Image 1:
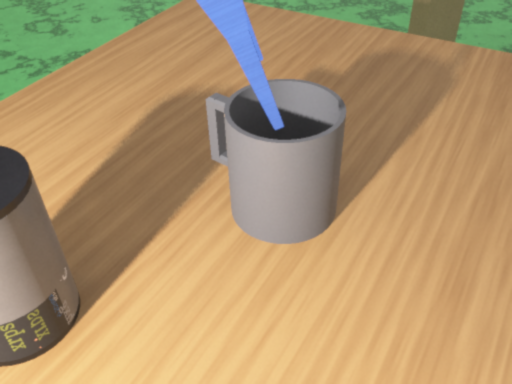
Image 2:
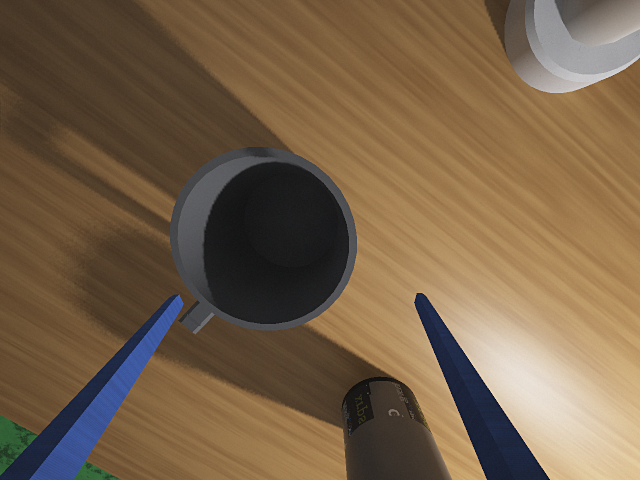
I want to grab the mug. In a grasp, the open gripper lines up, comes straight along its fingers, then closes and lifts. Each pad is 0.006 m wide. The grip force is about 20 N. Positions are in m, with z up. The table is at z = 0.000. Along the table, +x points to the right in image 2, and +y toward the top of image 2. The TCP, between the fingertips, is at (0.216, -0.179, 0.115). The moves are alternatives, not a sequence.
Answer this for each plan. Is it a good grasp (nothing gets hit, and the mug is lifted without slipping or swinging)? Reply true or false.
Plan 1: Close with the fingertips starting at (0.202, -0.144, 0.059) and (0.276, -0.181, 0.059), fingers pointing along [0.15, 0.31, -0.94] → true
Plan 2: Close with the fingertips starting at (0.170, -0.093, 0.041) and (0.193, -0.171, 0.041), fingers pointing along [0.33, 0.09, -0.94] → true
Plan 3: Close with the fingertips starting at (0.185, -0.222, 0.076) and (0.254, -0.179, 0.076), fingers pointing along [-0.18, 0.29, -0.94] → false
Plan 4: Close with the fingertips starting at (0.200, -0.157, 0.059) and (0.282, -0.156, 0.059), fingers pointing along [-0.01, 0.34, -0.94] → true
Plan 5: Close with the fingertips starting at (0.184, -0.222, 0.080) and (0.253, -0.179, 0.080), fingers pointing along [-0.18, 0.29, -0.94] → false
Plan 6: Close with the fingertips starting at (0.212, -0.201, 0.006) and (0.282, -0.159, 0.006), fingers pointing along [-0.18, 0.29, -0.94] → false
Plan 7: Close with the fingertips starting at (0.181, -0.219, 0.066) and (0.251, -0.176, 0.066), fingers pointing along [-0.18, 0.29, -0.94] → false
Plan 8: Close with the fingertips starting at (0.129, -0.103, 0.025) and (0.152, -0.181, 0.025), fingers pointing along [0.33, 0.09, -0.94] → false
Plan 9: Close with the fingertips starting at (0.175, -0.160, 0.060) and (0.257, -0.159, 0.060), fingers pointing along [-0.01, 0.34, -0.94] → true
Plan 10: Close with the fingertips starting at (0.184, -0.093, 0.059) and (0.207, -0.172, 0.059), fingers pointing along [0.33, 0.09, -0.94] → true
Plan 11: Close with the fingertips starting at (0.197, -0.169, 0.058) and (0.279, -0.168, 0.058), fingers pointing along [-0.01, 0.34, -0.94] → true
